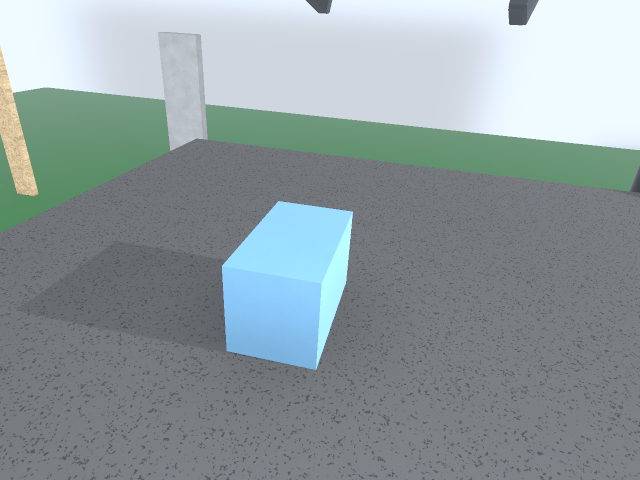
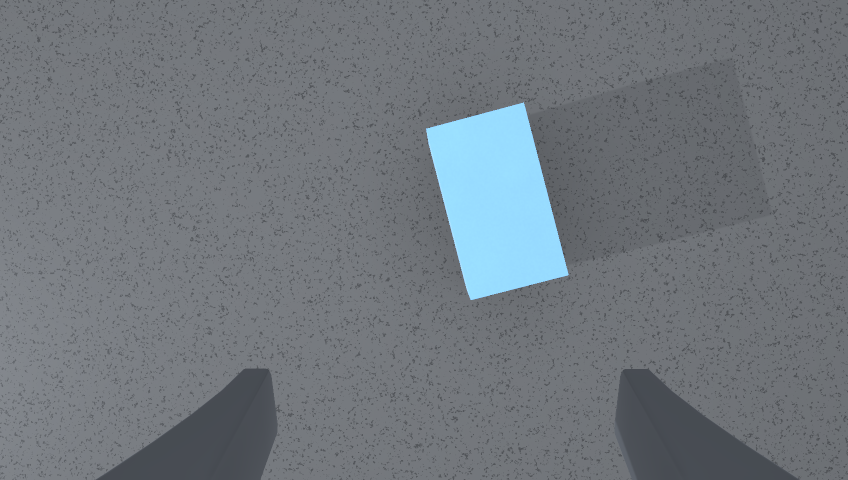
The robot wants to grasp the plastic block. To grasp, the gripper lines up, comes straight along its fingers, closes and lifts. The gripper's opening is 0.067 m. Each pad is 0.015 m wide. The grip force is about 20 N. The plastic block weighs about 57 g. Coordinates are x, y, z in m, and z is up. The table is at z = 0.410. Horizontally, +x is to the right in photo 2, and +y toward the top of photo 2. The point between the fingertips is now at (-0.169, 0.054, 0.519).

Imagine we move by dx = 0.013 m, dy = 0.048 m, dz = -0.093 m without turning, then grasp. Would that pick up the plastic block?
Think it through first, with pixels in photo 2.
Open fingertips: (386, 187) and (577, 186)
Their height above the table: 0.015 m
Way in: clear.
The fingers overlap it by 0.023 m from their tips.
Width at the pads: 0.037 m
Once gripped, the pads press on it head-on.
Weight: about 57 g
Center of mass: (492, 204)
The pads can hold that.
Answer: Yes
